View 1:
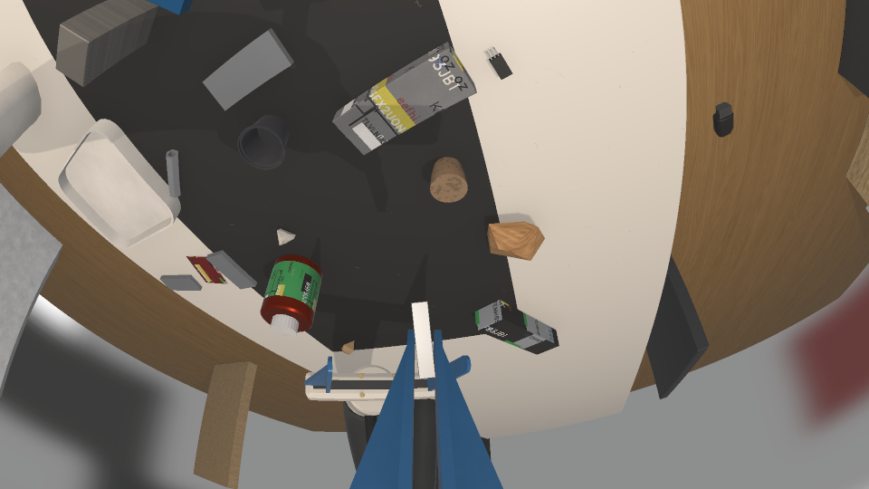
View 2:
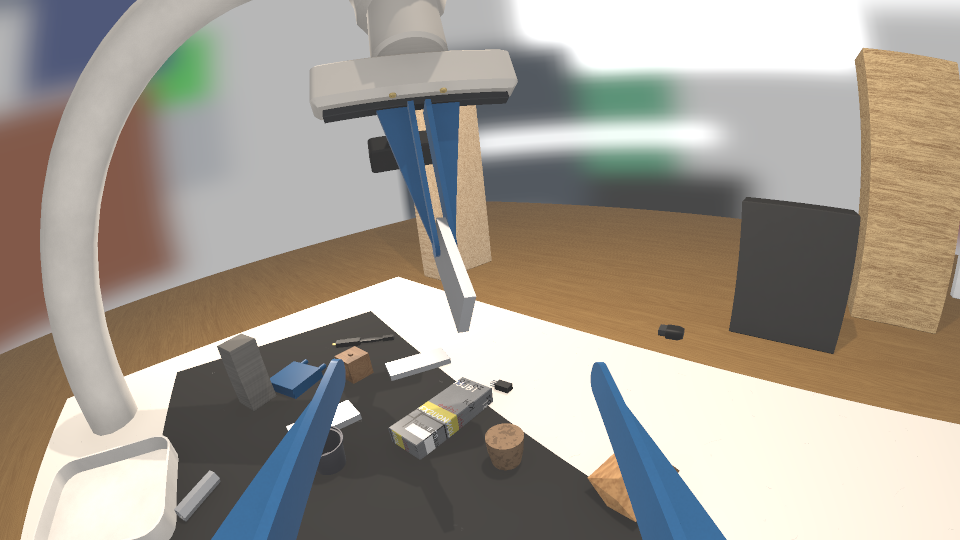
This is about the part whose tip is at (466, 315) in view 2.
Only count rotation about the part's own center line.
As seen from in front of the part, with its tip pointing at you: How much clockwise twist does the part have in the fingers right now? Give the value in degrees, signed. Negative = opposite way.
6.5

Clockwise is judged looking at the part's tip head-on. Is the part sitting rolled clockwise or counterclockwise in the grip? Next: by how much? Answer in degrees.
Clockwise, 6.5 deg
